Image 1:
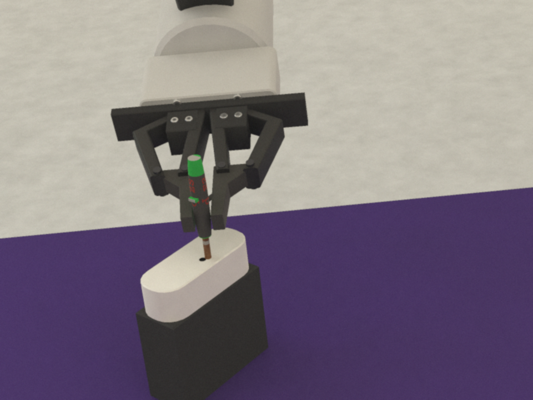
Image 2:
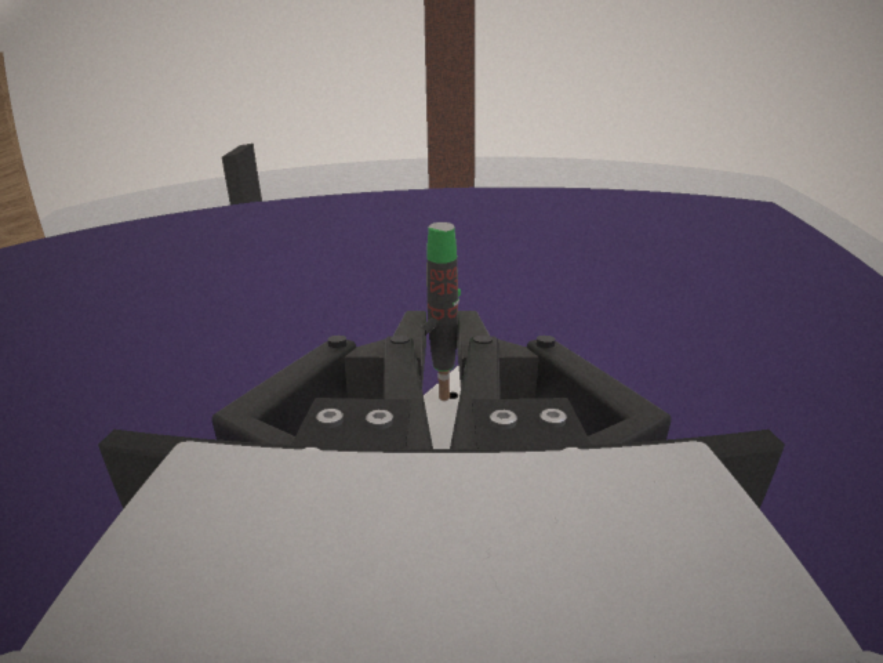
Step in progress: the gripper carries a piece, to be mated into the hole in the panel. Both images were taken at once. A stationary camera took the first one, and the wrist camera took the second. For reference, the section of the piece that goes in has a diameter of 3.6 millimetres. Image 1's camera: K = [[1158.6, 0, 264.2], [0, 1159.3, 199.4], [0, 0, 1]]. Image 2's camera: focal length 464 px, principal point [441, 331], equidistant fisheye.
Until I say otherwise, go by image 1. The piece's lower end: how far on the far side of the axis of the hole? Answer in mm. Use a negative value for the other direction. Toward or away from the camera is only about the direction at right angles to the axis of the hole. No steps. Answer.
0.7

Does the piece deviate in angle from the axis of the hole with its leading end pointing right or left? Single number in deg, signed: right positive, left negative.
0

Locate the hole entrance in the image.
[202, 259]

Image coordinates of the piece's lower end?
[208, 257]

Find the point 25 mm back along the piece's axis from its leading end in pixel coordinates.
[202, 216]

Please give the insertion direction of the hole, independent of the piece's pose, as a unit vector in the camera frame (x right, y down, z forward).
[0.10, 0.87, 0.49]

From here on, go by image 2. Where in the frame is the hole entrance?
[452, 395]

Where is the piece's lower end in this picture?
[444, 397]

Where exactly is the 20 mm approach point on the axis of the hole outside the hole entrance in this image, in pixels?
[452, 346]

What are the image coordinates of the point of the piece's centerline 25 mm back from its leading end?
[443, 335]

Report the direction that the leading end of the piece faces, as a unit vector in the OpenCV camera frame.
[0.02, 0.83, 0.56]

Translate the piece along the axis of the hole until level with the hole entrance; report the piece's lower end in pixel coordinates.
[444, 398]

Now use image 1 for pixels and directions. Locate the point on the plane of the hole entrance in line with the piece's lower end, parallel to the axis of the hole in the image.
[208, 257]
